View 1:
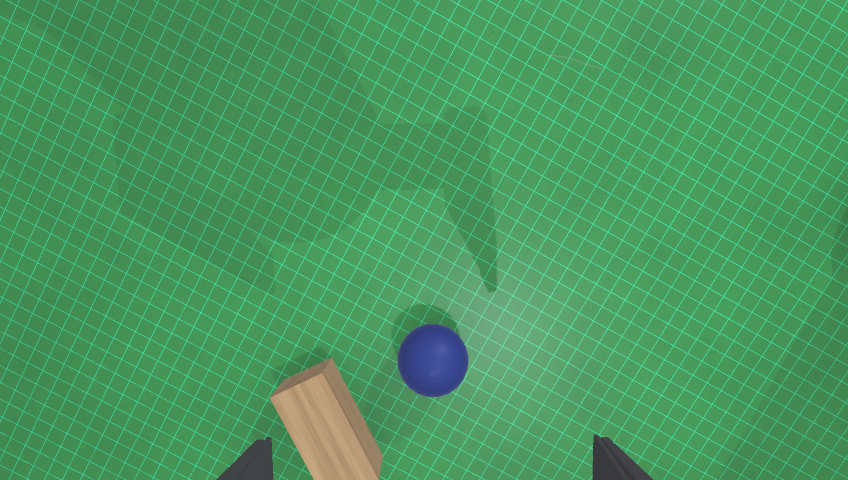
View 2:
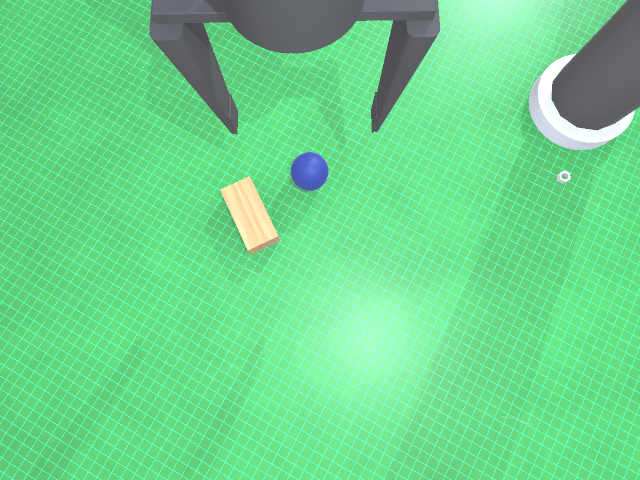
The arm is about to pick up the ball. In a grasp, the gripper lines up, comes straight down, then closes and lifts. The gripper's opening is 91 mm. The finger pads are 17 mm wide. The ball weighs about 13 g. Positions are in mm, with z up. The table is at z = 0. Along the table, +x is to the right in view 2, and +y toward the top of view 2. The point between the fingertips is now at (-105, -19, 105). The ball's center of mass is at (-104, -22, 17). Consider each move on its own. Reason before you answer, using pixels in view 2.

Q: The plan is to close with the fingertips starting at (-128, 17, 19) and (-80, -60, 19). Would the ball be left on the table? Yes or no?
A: Open fingertips: (282, 130) and (337, 212)
Their height above the table: 19 mm
Way in: clear.
The fingers overlap it by 16 mm from their tips.
Width at the pads: 33 mm
Once gripped, the pads press on it about 10° from head-on.
Weight: about 13 g
Center of mass: (309, 171), 0 mm horizontally from the middle of where it's gripped
The pads can hold that.
Answer: No

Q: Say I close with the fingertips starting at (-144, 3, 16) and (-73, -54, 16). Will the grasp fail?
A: Open fingertips: (265, 146) and (344, 207)
Their height above the table: 16 mm
Way in: clear.
The fingers overlap it by 18 mm from their tips.
Width at the pads: 33 mm
Once gripped, the pads press on it head-on.
Weight: about 13 g
Center of mass: (309, 171), 6 mm horizontally from the middle of where it's gripped
The pads can hold that.
Answer: No

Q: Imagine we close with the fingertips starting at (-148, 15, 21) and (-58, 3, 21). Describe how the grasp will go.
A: Open fingertips: (260, 131) and (360, 143)
Their height above the table: 21 mm
Way in: clear.
Between the pads: nothing. They close 6 mm to the side of it.
Answer: The fingers miss it, and close on air.

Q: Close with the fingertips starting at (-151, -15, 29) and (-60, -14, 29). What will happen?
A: Open fingertips: (254, 159) and (359, 158)
Their height above the table: 29 mm
Way in: clear.
The fingers overlap it by 5 mm from their tips.
They meet a corner or a slope.
That's too steep for friction to hold.
Answer: It slips out of the fingers as they lift.

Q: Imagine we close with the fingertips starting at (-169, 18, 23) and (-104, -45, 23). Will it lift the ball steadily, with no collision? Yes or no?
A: Open fingertips: (236, 127) and (309, 195)
Their height above the table: 23 mm
Way in: clear.
The fingers overlap it by 9 mm from their tips.
They only catch its edge, so the first finger pushes it aside.
Answer: No

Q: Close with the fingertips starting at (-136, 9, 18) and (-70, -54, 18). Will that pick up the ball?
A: Open fingertips: (274, 139) and (347, 206)
Their height above the table: 18 mm
Way in: clear.
The fingers overlap it by 17 mm from their tips.
Width at the pads: 33 mm
Once gripped, the pads press on it about 10° from head-on.
Weight: about 13 g
Center of mass: (309, 171), 1 mm horizontally from the middle of where it's gripped
The pads can hold that.
Answer: Yes

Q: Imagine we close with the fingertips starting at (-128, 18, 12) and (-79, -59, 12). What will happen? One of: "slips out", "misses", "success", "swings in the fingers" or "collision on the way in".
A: Open fingertips: (284, 133) and (337, 213)
Their height above the table: 12 mm
Way in: clear.
The fingers overlap it by 22 mm from their tips.
Width at the pads: 33 mm
Once gripped, the pads press on it head-on.
Weight: about 13 g
Center of mass: (309, 171), 1 mm horizontally from the middle of where it's gripped
The pads can hold that.
Answer: success

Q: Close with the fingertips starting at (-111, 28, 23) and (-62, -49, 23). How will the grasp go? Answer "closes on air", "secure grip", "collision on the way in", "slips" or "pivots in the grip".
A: Open fingertips: (301, 116) and (357, 198)
Their height above the table: 23 mm
Way in: clear.
The fingers overlap it by 5 mm from their tips.
They meet a corner or a slope.
That's too steep for friction to hold.
Answer: slips
